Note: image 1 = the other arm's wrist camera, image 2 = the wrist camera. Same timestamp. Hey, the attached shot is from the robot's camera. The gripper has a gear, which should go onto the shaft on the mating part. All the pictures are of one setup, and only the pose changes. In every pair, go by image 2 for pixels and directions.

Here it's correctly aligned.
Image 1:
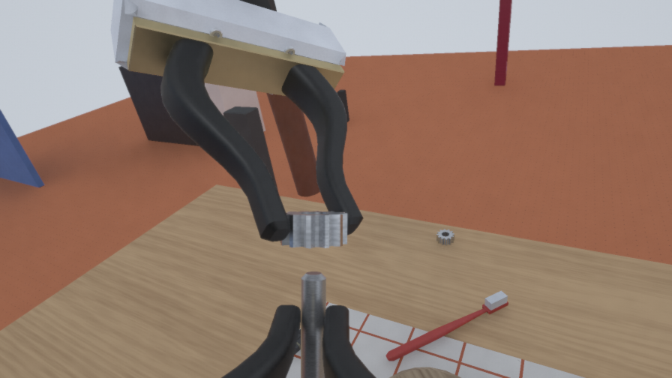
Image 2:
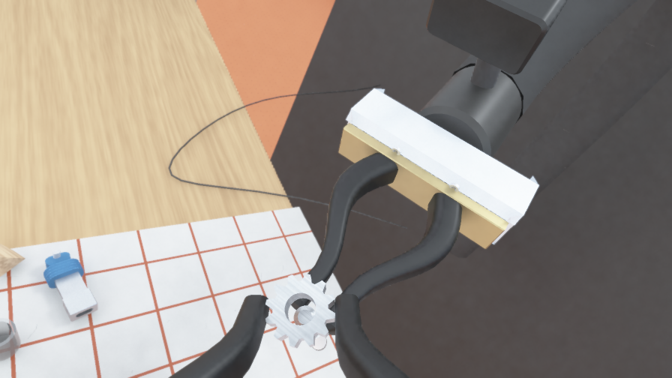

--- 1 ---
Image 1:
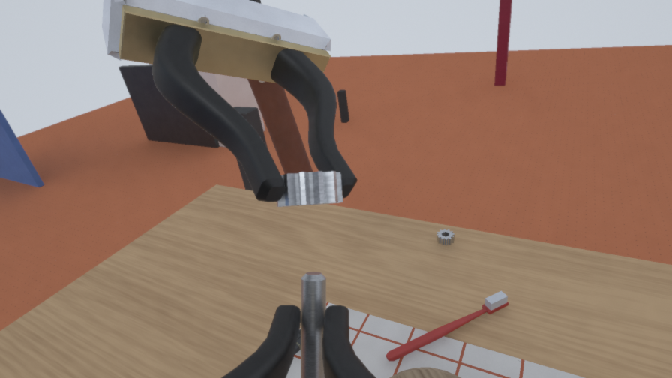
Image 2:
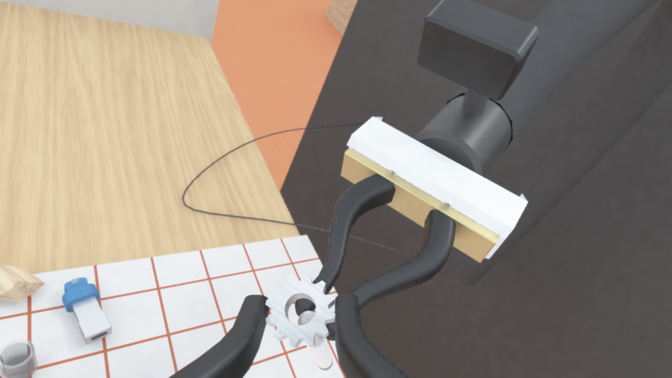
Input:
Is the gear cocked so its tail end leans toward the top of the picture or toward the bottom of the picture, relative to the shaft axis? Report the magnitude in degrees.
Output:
Down, 5.1°
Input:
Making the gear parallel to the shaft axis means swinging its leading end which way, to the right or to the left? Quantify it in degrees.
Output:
Right, 1.5°
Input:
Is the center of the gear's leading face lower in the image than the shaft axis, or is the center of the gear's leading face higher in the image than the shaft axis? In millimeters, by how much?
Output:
Lower, 2.2 mm

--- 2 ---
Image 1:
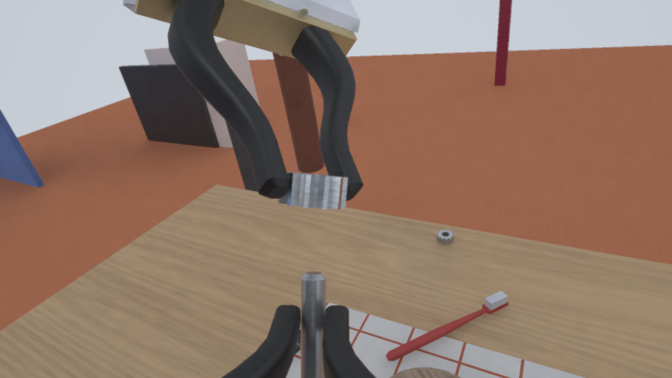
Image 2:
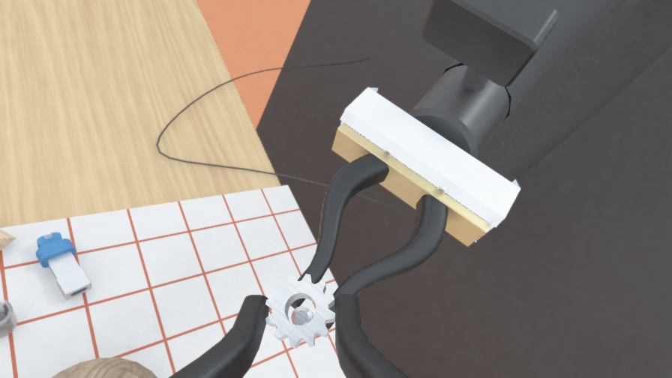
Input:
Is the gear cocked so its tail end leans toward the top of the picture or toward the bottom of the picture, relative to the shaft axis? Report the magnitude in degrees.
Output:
Up, 5.0°
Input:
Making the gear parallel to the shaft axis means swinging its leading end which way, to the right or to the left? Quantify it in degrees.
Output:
Left, 2.5°
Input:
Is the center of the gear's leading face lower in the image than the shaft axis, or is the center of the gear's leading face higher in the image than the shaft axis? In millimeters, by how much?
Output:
Higher, 0.5 mm

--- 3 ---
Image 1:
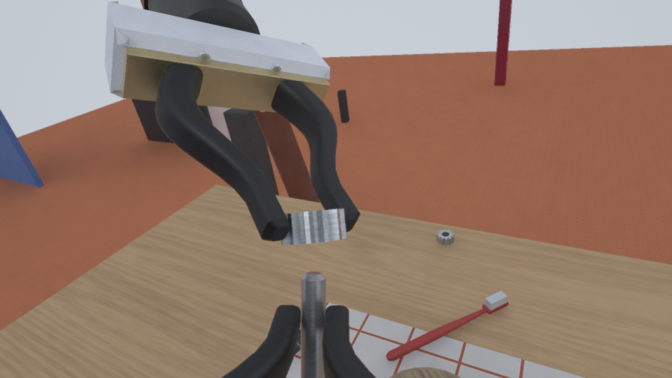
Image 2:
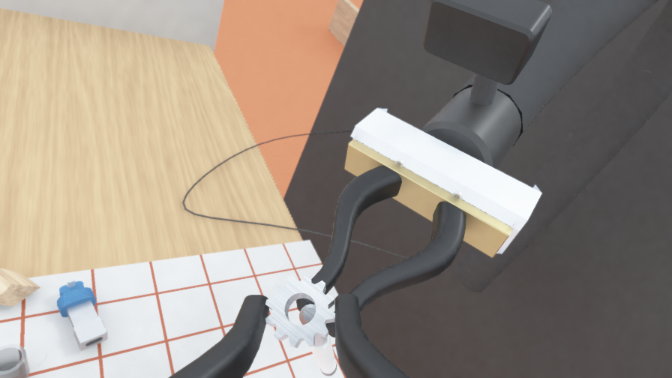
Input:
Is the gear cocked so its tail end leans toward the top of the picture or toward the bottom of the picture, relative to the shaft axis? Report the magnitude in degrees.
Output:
Down, 6.9°
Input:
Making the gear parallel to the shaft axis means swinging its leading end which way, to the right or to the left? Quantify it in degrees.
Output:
Right, 2.0°
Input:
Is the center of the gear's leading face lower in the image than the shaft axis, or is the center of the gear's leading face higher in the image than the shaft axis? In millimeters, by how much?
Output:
Lower, 2.2 mm

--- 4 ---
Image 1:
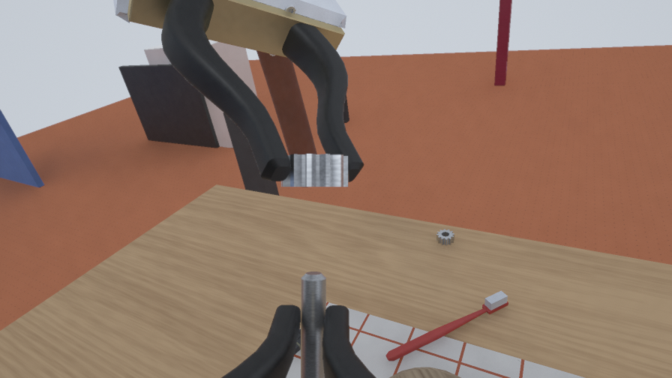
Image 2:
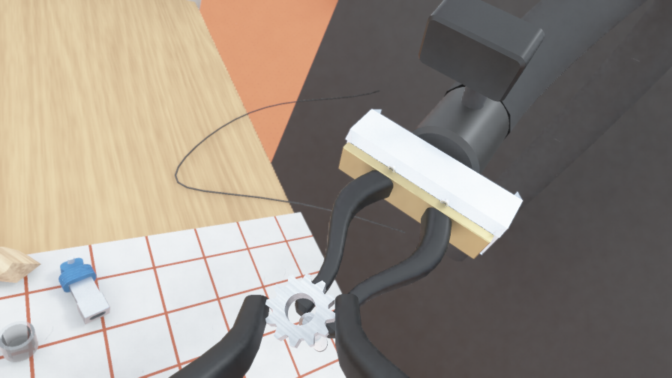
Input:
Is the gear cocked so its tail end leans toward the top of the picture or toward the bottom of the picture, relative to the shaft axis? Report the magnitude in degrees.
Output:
0.0°
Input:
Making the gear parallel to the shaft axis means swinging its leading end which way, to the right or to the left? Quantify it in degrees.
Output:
Right, 0.4°
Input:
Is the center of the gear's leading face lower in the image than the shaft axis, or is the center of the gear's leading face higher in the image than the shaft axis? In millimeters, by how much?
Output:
0.0 mm

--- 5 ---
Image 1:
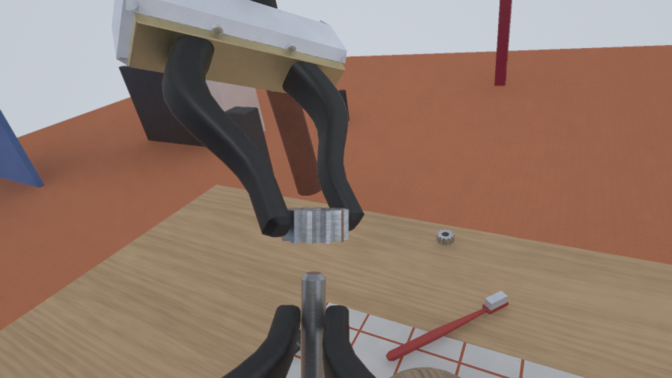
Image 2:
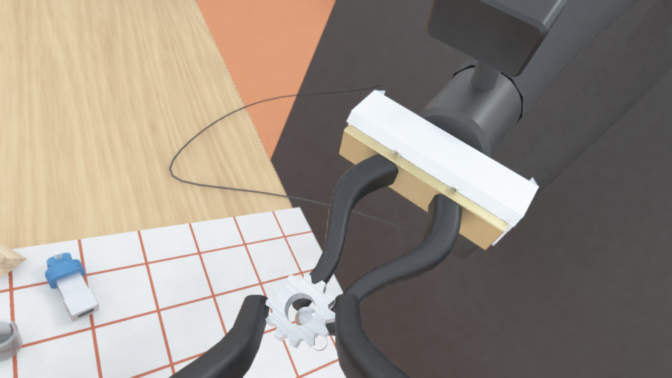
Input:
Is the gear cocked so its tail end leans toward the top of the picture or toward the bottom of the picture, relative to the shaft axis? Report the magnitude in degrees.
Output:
0.0°
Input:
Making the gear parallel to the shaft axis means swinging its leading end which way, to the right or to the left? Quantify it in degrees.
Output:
0.0°
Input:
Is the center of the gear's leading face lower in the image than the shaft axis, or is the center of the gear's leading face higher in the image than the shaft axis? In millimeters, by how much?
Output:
Higher, 0.2 mm
